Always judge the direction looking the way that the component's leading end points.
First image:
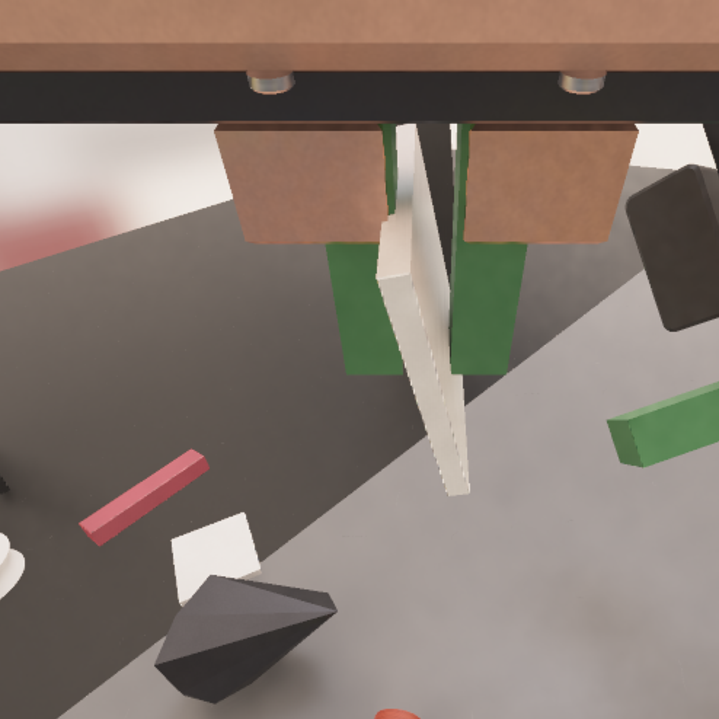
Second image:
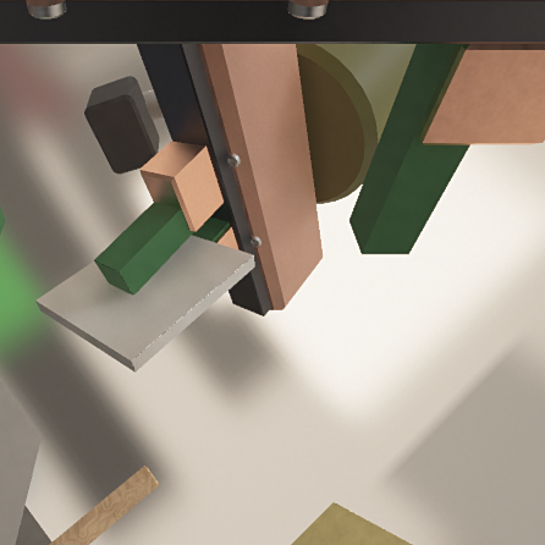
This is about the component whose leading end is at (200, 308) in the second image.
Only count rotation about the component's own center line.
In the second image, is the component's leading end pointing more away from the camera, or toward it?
toward
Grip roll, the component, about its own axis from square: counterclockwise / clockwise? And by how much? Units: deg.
counterclockwise, 11.7°
